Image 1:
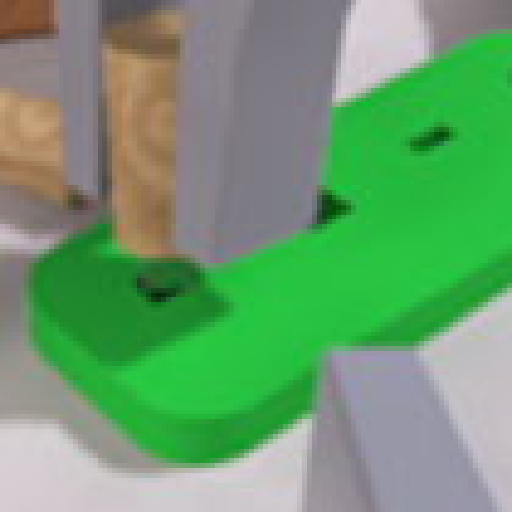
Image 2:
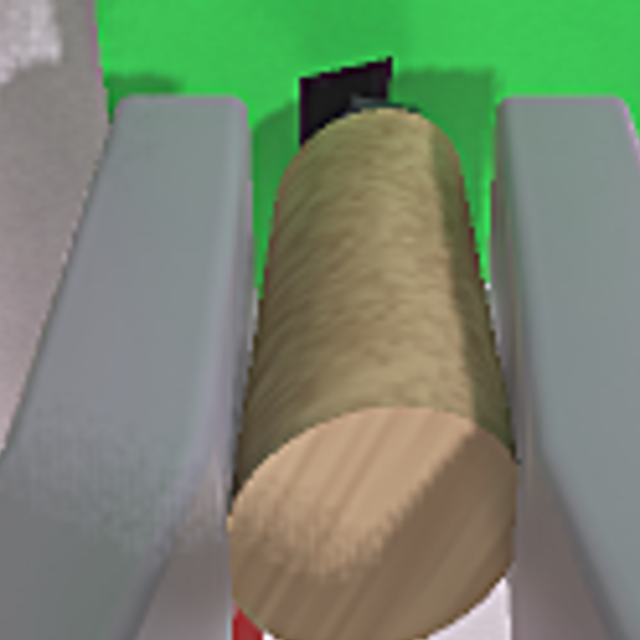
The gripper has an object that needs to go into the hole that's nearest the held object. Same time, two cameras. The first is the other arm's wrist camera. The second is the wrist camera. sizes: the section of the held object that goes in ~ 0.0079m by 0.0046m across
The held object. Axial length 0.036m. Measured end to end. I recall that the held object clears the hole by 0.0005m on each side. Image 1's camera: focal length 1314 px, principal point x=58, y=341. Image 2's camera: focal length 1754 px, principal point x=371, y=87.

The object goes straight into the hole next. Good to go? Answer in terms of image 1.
Not yet. Tilt the object's rear end 9° towards the camera, pivoting on its leading end. Roll it 23° counterclockwise, as seen from its rear end. Move the object 1.7 mm away from the camera. Then slide it straight in.
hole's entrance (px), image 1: x=166, y=279
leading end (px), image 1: x=168, y=280
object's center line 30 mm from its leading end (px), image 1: x=177, y=80
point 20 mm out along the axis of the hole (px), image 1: x=171, y=164
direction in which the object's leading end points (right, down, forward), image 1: [0.01, 0.82, 0.57]
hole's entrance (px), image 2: x=345, y=116
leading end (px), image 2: x=366, y=138
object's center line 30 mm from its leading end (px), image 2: x=371, y=453
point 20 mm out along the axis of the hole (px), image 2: x=381, y=329
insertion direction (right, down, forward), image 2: [-0.12, -0.64, 0.76]
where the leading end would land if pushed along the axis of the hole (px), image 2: x=364, y=125
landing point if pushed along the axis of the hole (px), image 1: x=167, y=287
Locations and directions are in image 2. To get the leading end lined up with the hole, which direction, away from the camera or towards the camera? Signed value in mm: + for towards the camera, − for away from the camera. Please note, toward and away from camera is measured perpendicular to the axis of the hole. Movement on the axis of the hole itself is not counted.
1.1
